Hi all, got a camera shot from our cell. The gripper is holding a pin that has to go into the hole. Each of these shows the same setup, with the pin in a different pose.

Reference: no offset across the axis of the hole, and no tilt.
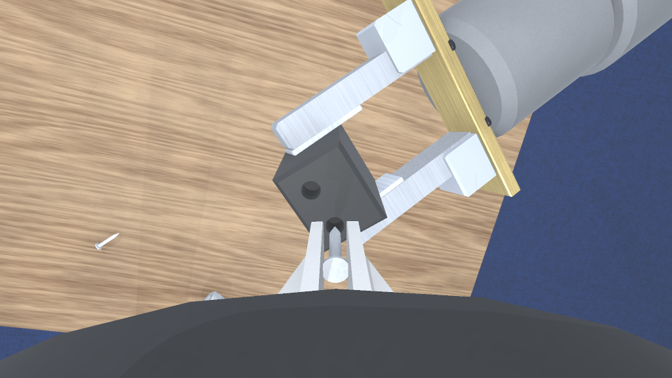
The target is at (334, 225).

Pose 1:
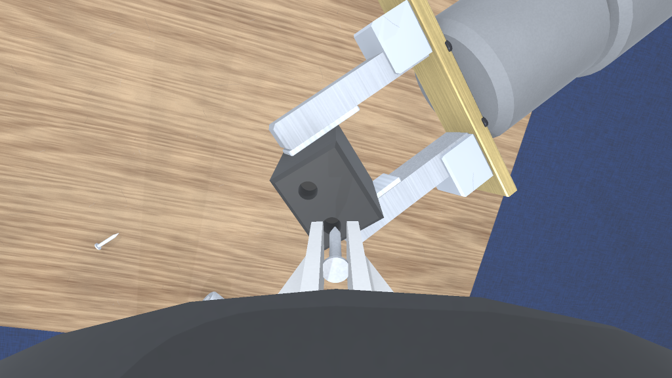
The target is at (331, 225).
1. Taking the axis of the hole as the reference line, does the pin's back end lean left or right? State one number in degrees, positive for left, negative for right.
0

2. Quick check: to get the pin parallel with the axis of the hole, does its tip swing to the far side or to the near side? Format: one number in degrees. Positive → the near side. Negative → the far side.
0

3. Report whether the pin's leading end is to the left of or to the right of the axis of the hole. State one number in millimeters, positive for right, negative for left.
+1.0
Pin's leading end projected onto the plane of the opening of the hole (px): (334, 225)
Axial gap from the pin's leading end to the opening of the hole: 1.7 mm

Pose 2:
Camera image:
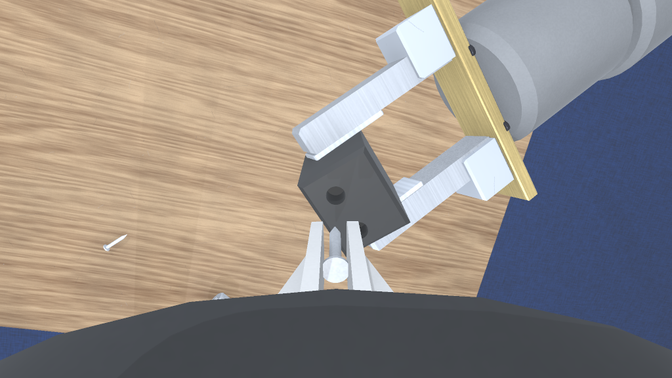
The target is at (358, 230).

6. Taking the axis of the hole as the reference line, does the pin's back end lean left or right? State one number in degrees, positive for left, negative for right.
0

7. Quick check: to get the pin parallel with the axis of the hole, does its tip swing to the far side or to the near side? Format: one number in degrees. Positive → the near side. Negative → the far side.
0

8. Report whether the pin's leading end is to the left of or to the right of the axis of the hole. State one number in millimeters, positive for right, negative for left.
-7.7
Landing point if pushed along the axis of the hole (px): (334, 225)
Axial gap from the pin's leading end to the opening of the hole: 1.3 mm

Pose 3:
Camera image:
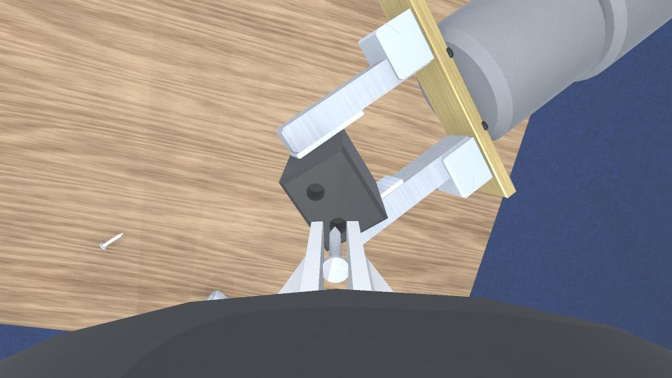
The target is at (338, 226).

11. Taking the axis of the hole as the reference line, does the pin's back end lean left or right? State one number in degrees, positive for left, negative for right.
0

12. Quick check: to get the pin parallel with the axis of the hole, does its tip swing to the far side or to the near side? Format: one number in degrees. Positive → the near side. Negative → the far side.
0

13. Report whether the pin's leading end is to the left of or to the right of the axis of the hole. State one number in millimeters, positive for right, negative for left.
-1.1
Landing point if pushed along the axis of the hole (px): (334, 218)
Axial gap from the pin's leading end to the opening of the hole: 6.8 mm

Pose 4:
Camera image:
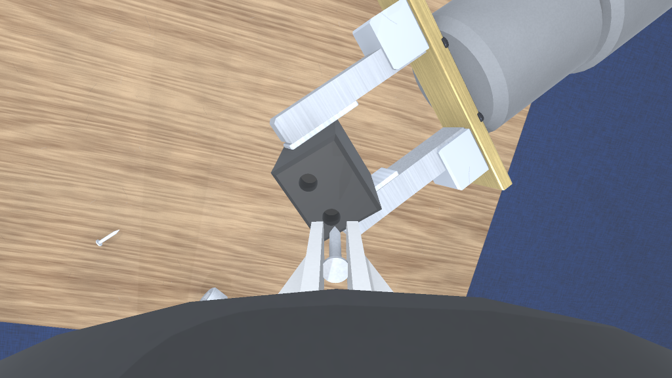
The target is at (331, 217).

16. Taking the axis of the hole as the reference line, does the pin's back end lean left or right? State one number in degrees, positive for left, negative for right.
0

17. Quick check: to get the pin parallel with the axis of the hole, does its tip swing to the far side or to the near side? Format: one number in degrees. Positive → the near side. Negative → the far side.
0

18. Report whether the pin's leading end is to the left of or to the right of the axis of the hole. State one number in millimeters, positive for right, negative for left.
+1.1
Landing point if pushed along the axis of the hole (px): (334, 219)
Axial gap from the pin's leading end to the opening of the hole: 6.1 mm

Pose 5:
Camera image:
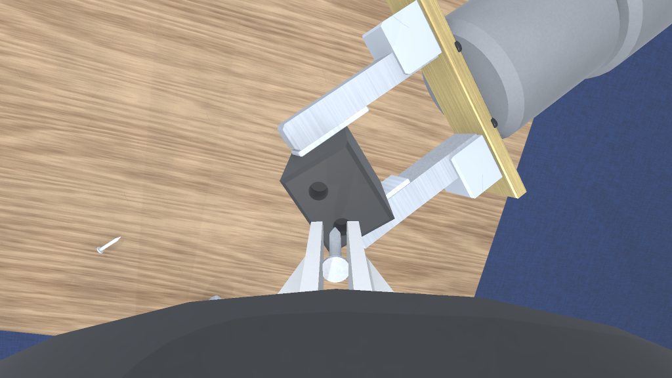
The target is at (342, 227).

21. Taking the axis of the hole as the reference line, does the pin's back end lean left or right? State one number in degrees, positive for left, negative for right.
0

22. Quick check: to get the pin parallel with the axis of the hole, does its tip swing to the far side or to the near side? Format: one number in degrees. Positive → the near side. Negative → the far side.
0

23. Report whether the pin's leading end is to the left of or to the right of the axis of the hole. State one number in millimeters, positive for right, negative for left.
-2.4
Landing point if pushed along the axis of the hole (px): (334, 227)
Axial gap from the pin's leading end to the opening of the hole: 0.4 mm

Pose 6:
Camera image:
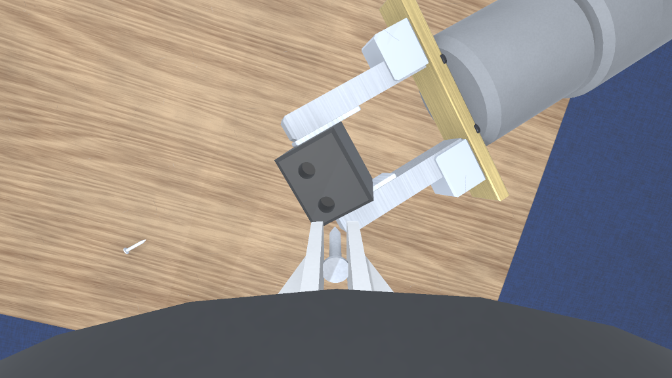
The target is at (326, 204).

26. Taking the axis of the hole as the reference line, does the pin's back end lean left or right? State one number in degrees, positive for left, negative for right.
-7

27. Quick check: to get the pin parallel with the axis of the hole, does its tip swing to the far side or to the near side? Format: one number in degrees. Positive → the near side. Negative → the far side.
-5

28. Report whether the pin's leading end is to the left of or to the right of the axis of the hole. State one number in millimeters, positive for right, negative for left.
+5.2
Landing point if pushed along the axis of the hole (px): (338, 212)
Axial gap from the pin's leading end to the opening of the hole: 17.3 mm

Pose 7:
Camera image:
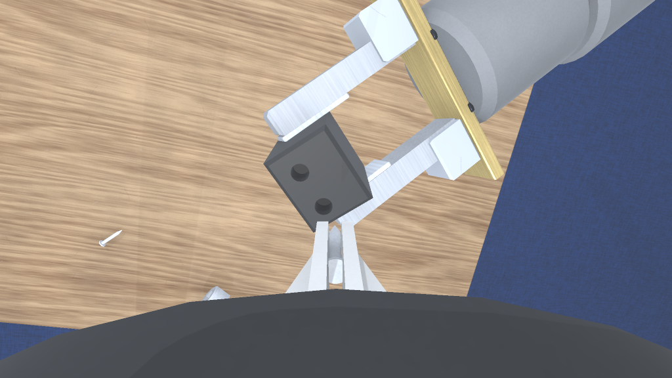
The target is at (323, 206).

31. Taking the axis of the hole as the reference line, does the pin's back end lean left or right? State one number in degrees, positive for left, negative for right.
0

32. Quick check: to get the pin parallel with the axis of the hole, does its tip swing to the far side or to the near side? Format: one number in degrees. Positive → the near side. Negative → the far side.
-2

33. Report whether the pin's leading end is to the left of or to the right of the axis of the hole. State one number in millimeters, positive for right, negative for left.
+3.9
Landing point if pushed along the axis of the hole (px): (334, 214)
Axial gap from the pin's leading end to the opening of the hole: 9.9 mm
